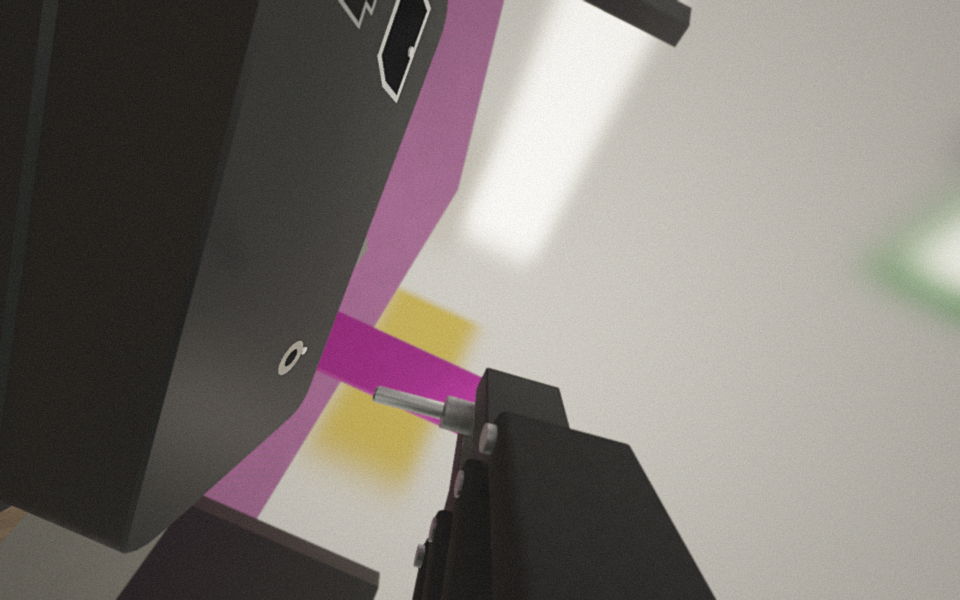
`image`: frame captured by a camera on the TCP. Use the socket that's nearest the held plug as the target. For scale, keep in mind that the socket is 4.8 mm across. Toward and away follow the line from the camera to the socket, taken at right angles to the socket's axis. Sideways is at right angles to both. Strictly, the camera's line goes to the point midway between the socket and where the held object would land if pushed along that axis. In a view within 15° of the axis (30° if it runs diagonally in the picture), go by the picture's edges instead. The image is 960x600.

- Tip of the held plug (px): (374, 393)
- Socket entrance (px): (291, 357)
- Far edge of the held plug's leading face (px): (374, 393)
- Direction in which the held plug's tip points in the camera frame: [-0.95, -0.30, -0.13]
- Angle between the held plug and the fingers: 90°
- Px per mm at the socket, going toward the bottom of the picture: 4.3
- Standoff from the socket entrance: 2.3 cm
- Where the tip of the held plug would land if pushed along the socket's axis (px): (290, 355)
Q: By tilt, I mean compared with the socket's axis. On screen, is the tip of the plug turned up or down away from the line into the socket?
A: down
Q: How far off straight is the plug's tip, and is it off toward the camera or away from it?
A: 2°, toward the camera
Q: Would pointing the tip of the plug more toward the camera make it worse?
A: Yes
